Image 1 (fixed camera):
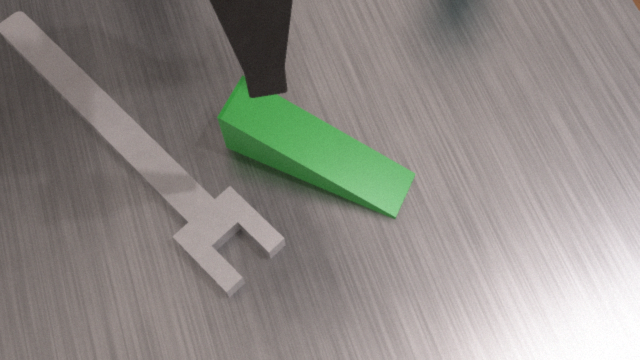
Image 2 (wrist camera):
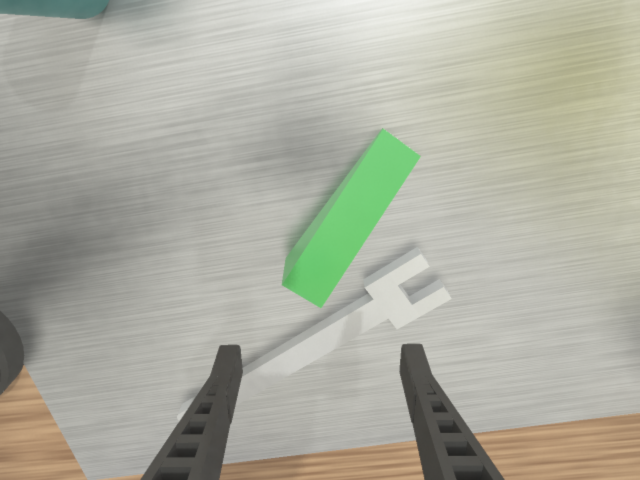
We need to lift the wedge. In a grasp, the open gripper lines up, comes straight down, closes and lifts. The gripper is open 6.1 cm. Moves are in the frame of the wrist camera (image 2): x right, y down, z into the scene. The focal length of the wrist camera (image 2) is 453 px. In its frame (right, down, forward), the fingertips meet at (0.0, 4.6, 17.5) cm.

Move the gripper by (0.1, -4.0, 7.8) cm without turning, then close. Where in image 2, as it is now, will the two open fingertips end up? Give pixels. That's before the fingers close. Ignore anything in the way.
(267, 251) and (377, 250)

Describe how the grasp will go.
It slips out of the fingers as they lift.

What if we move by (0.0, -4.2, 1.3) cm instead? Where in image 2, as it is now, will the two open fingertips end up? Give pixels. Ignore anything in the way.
(247, 249) and (394, 248)

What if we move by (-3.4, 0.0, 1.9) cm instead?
(170, 347) and (312, 346)

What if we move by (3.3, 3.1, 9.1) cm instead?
(325, 371) and (429, 371)

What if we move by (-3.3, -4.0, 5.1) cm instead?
(192, 252) and (315, 252)

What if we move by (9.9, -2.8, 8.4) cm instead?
(440, 270) and (547, 270)

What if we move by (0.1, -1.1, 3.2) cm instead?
(255, 315) and (388, 314)

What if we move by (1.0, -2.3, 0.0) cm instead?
(268, 300) and (426, 299)
